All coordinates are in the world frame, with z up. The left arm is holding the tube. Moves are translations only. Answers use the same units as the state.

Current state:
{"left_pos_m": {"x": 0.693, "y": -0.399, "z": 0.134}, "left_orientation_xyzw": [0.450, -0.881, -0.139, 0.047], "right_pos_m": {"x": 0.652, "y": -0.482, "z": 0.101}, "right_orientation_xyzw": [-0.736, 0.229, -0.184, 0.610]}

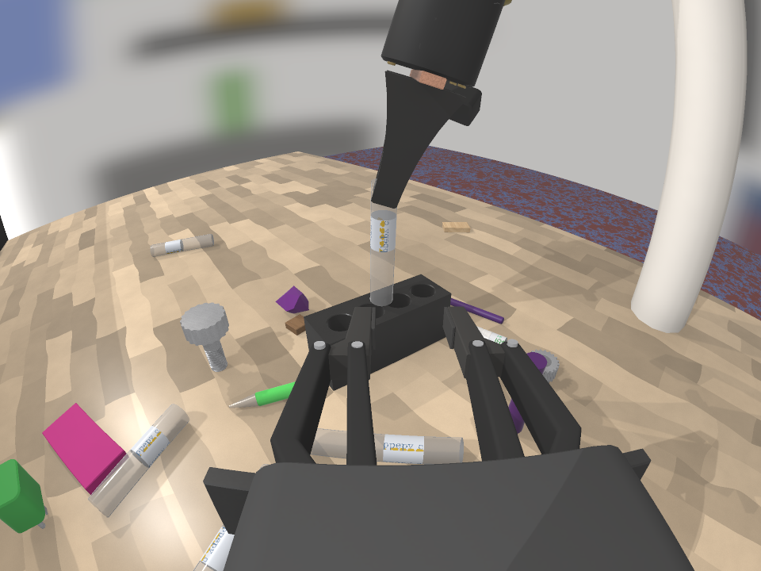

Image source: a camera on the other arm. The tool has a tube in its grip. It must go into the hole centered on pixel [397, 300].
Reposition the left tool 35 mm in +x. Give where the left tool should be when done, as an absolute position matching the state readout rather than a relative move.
{"x": 0.728, "y": -0.399, "z": 0.134}
